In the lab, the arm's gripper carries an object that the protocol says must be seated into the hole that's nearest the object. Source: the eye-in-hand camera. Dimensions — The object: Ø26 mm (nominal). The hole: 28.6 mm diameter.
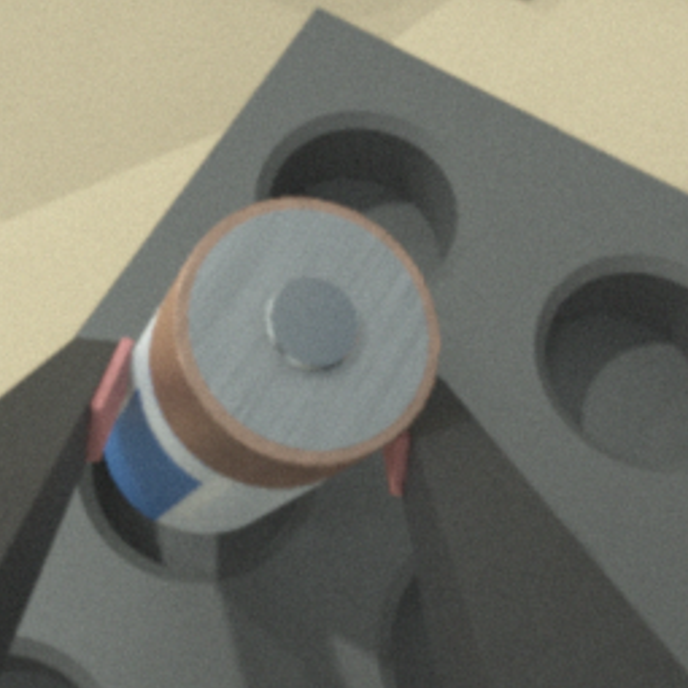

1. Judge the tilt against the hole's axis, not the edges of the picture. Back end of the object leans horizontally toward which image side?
Right
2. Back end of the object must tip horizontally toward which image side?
Left
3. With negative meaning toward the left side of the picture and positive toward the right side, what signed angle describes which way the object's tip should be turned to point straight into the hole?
+12°
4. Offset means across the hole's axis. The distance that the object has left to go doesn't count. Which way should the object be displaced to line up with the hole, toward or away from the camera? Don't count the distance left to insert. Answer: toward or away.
toward
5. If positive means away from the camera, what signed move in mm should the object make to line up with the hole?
-2 mm
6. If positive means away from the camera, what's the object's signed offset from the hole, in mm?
+2 mm
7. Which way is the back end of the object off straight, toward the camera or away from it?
Toward the camera, by 6°.
